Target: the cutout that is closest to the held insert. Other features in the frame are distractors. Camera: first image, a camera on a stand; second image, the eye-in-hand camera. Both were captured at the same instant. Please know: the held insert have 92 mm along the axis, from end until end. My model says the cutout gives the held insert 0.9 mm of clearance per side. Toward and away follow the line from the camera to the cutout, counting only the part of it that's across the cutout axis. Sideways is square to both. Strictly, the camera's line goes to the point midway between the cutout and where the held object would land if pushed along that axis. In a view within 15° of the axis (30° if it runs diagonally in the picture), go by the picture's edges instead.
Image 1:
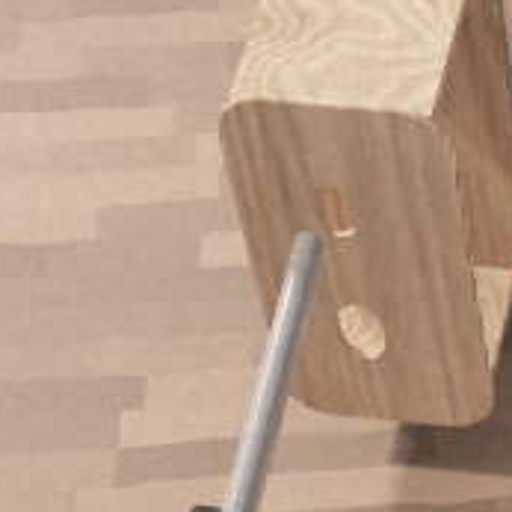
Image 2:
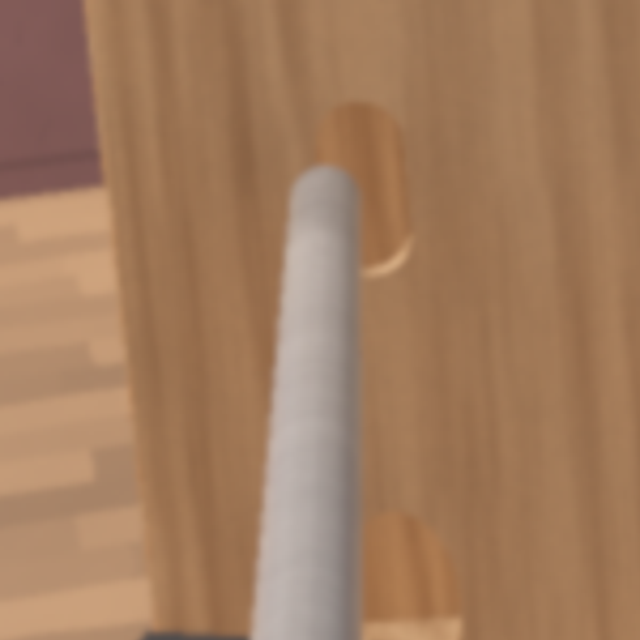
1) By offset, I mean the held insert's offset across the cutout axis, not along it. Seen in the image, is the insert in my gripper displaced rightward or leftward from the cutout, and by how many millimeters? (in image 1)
Leftward, 2.4 mm

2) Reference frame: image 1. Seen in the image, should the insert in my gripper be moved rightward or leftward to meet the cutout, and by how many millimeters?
Rightward, 2.4 mm

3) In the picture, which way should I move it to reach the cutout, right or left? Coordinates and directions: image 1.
right

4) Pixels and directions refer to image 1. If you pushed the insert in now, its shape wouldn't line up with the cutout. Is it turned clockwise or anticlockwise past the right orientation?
It's turned clockwise past it.

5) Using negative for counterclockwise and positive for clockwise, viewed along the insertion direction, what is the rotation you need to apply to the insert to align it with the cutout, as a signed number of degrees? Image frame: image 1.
-9°

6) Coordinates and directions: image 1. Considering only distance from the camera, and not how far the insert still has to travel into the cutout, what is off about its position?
It is too far from the camera
